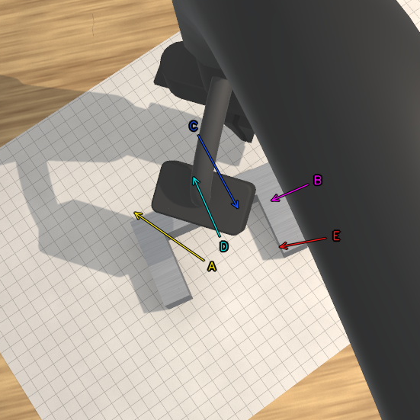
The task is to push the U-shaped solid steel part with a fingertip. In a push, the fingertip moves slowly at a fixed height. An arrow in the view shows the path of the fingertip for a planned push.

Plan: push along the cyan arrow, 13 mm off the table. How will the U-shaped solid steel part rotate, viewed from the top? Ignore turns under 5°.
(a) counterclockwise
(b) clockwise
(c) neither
c
